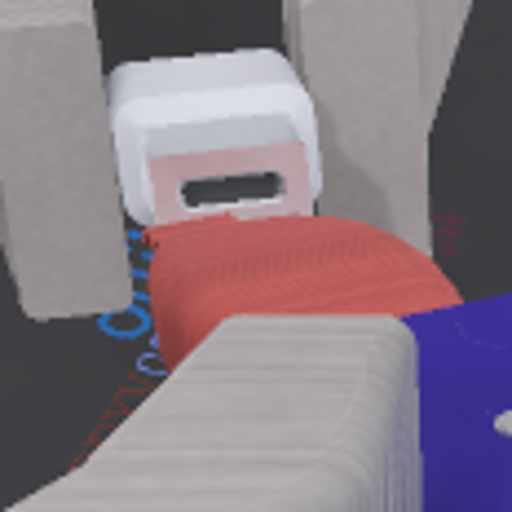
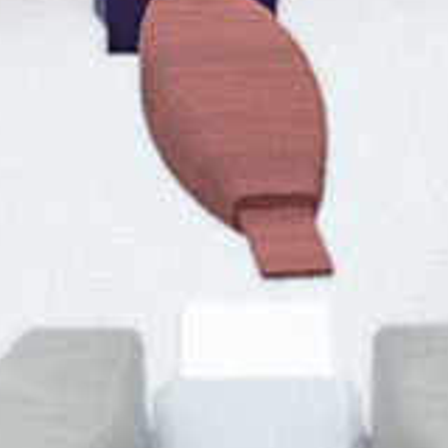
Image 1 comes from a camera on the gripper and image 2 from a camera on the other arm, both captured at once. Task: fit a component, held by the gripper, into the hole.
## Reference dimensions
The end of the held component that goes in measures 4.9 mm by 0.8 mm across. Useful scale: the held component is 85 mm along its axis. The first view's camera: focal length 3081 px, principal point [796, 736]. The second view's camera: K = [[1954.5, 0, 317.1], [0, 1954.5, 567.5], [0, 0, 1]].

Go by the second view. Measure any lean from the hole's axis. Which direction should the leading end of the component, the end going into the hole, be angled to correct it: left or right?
left

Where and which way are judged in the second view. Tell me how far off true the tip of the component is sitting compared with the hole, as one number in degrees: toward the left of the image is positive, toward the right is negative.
-9°

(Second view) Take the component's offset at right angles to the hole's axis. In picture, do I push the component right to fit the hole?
No

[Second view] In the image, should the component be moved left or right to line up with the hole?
Left
